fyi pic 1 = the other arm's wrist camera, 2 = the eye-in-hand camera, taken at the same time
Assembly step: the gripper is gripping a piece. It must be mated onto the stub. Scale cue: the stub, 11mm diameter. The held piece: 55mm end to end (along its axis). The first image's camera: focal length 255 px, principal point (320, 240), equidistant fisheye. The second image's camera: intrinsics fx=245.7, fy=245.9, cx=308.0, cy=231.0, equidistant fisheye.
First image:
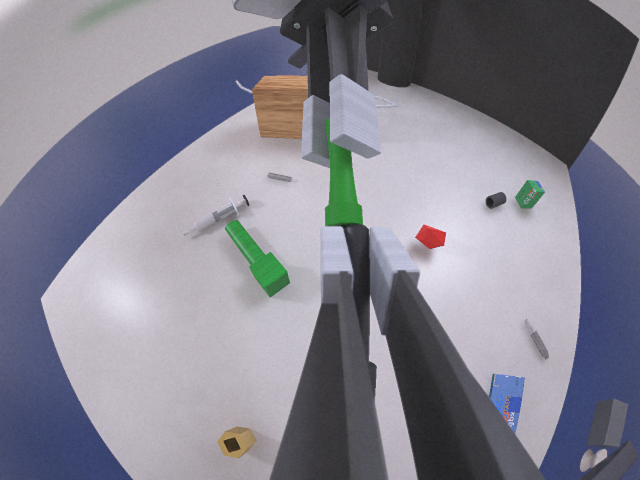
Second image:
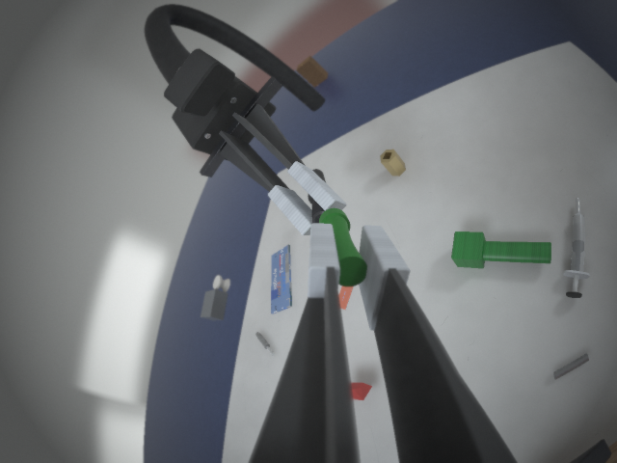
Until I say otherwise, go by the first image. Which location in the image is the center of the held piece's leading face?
(344, 227)
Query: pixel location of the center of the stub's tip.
(355, 226)
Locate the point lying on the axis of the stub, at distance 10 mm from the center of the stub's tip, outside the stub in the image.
(355, 203)
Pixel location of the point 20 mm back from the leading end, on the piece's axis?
(342, 185)
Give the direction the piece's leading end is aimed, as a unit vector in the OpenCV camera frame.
[0.02, 0.98, -0.18]
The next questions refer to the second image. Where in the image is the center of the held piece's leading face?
(333, 221)
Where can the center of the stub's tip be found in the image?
(321, 221)
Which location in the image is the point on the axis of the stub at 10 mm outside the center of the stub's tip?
(322, 227)
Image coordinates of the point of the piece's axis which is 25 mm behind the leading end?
(339, 239)
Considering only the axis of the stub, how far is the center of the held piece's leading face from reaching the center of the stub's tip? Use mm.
0 mm
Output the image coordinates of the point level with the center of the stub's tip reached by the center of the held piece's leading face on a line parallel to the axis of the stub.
(333, 221)
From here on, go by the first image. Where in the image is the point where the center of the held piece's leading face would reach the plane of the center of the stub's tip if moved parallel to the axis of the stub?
(344, 228)
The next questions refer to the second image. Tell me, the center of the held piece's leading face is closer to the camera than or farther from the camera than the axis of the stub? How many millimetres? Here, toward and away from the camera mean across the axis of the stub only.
1 mm farther
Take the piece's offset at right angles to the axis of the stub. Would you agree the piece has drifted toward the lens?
No
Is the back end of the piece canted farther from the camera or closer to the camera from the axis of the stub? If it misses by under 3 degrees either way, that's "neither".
neither
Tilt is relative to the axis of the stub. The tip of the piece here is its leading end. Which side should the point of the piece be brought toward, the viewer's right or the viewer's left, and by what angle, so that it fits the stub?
The viewer's right, 2°
